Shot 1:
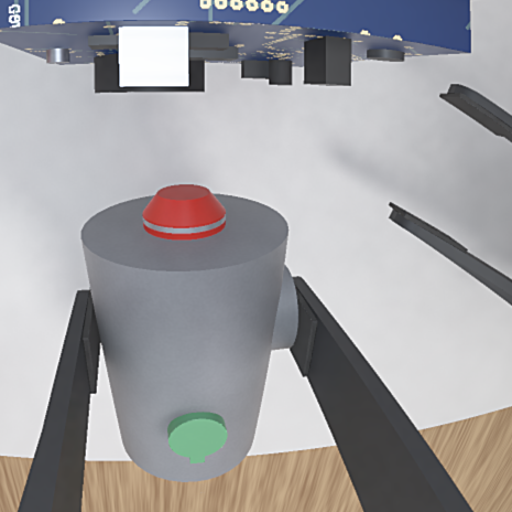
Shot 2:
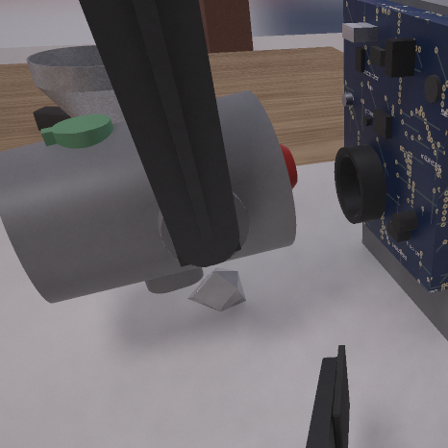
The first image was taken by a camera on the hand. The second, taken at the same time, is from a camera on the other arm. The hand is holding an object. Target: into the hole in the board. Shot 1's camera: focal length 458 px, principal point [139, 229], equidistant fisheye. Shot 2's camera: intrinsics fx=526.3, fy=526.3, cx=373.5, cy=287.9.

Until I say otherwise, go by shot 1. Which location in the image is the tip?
[183, 191]
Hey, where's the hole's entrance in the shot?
[149, 91]
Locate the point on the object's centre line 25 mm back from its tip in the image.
[186, 282]
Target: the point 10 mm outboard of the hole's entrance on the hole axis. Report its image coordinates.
[149, 129]
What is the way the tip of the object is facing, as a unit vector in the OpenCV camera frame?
[-0.07, -0.93, -0.37]
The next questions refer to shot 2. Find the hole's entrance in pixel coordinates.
[347, 186]
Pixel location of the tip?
[290, 165]
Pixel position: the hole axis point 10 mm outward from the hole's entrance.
[323, 190]
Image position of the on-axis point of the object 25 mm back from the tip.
[218, 183]
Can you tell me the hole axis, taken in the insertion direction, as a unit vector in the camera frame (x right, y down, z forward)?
[0.91, -0.22, 0.36]
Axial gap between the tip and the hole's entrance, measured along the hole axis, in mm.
24.3 mm
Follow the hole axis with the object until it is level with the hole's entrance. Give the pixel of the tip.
[355, 156]
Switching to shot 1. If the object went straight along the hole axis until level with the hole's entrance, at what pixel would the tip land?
[183, 91]
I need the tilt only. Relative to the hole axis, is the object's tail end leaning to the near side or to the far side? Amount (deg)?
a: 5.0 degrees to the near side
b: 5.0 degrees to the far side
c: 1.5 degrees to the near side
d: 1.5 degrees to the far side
b
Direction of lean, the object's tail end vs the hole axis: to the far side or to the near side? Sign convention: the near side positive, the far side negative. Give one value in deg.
-5.0
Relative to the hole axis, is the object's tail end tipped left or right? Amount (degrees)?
2.7 degrees right
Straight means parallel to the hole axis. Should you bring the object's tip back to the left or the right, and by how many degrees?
The right, 2.7°
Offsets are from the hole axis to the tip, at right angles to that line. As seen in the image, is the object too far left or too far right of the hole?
Too far right
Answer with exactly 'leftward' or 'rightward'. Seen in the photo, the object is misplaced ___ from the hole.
rightward
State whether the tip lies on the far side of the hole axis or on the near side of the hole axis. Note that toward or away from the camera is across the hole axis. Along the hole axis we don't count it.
near side
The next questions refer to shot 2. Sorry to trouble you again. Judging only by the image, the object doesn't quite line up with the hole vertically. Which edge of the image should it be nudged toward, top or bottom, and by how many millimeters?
Bottom, 10.2 mm
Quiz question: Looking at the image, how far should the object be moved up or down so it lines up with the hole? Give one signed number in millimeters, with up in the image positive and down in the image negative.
-10.2 mm
